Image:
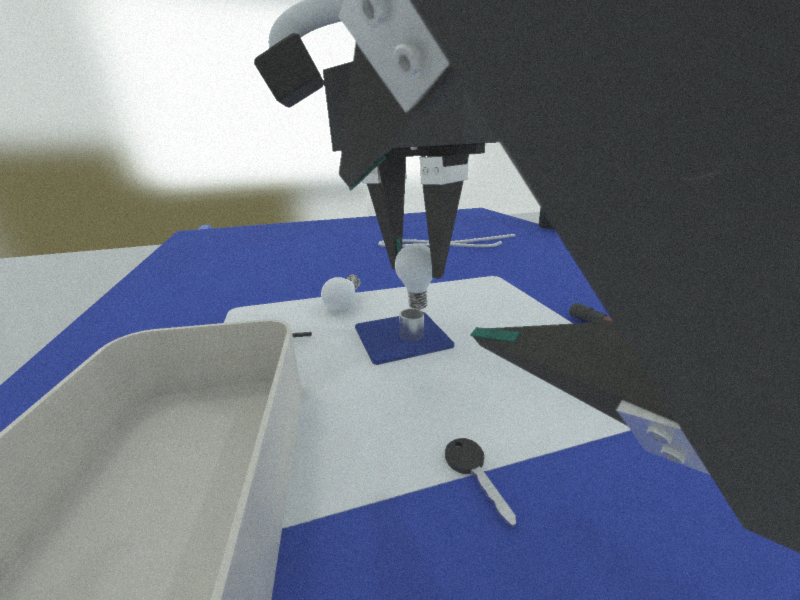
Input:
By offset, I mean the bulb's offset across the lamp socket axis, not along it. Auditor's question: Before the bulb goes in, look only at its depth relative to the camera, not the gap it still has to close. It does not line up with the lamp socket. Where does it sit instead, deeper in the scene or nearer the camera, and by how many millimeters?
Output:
Deeper in the scene, 7.2 mm
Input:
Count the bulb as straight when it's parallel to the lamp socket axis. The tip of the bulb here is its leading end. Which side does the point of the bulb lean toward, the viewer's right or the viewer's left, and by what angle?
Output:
The viewer's right, 3°
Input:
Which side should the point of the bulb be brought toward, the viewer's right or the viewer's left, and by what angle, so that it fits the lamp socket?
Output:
The viewer's left, 3°
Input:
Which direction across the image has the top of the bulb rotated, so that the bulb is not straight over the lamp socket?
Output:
Left
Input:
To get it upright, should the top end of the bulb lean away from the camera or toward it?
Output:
away
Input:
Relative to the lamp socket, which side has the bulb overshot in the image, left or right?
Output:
Right
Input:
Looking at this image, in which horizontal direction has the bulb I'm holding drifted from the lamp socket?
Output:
To the right.
